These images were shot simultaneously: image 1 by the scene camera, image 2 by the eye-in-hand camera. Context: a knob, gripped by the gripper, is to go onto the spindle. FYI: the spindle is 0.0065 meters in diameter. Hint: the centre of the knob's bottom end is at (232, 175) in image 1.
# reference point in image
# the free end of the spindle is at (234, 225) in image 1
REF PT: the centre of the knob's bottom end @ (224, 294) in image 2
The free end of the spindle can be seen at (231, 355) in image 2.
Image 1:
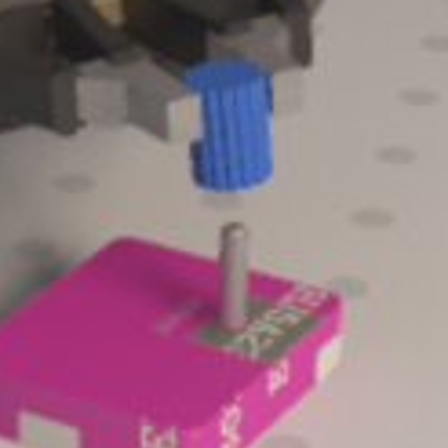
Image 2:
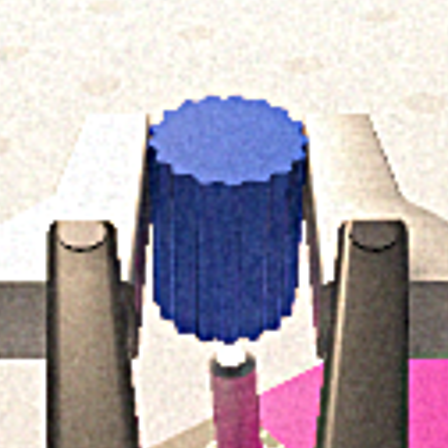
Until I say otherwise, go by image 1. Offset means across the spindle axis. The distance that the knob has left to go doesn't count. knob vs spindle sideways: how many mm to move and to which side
0.8 mm, right
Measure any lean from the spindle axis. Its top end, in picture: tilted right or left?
left
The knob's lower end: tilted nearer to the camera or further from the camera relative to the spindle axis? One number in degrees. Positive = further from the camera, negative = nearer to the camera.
-1.7
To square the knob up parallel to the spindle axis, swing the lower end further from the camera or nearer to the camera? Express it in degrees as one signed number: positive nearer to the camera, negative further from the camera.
-1.7
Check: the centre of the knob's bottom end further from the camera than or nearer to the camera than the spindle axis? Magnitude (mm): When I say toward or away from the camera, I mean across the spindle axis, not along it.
Further, 1.5 mm
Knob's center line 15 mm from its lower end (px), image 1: (226, 113)
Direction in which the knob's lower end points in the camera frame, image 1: [0.11, 0.89, 0.44]
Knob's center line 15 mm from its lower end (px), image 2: (227, 199)
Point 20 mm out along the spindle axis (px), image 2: (219, 231)
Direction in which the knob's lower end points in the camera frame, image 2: [-0.02, 0.80, 0.60]
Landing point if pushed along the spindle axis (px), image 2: (231, 363)
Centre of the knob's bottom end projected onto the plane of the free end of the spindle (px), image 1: (231, 222)
